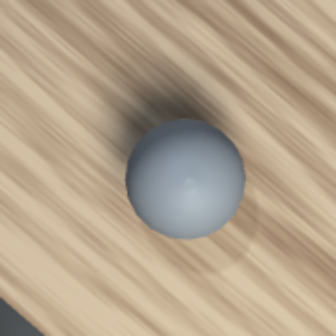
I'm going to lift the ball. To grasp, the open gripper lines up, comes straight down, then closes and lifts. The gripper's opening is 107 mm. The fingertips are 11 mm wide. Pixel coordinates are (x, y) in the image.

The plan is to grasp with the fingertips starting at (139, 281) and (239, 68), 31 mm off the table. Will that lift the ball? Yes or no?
Yes
